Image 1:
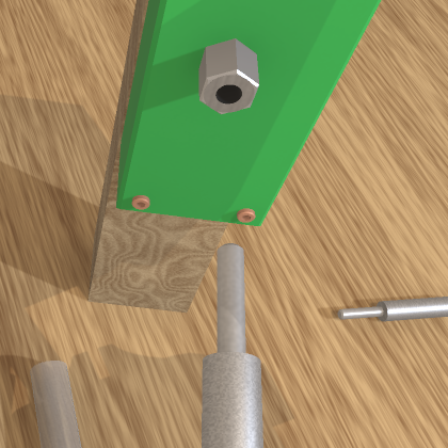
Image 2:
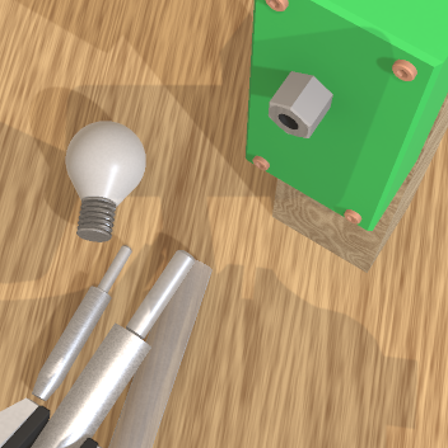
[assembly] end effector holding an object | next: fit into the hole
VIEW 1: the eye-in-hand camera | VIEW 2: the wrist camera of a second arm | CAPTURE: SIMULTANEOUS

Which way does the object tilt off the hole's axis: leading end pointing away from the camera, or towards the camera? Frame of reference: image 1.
Towards

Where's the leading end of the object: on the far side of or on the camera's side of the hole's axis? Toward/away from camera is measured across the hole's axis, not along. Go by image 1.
Camera's side

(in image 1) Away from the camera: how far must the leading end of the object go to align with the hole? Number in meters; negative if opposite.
0.0009

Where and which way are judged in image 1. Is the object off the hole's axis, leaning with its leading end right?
Yes

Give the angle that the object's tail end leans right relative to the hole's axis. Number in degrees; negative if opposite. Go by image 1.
-2
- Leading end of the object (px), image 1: [230, 247]
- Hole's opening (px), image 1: [228, 94]
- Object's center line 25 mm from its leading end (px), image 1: [231, 411]
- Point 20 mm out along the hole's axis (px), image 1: [233, 179]
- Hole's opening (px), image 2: [288, 121]
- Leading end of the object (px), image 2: [187, 254]
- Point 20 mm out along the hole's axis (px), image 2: [233, 199]
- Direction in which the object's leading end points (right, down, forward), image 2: [0.54, -0.81, 0.22]
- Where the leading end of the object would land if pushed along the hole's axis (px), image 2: [283, 117]
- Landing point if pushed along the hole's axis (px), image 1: [223, 90]

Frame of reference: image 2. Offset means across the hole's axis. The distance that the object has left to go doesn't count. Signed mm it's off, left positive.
1.2 mm
